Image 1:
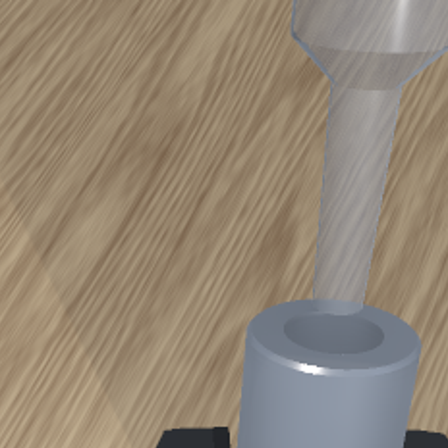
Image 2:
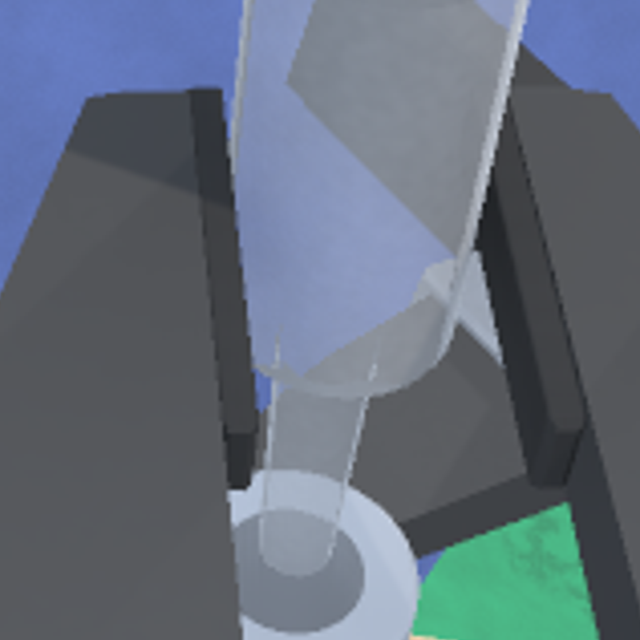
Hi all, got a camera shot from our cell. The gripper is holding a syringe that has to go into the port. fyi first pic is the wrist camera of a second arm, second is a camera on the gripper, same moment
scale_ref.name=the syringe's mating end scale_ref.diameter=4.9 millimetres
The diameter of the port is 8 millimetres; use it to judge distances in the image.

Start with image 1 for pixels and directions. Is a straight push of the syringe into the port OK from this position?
Yes. It's lined up and straight, so slide it straight in.
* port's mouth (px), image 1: [333, 331]
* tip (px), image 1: [337, 304]
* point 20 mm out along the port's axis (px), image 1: [368, 70]
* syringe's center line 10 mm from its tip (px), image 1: [353, 179]
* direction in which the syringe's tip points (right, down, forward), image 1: [-0.01, 0.84, 0.54]
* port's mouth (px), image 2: [291, 569]
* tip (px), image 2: [295, 545]
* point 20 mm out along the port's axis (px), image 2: [329, 334]
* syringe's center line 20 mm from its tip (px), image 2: [334, 301]
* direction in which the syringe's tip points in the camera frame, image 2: [0.00, 0.70, 0.71]
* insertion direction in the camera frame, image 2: [0.00, 0.70, 0.71]
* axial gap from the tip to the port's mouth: 0.0024 m
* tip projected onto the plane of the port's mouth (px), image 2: [291, 569]
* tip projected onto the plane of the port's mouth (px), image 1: [333, 331]
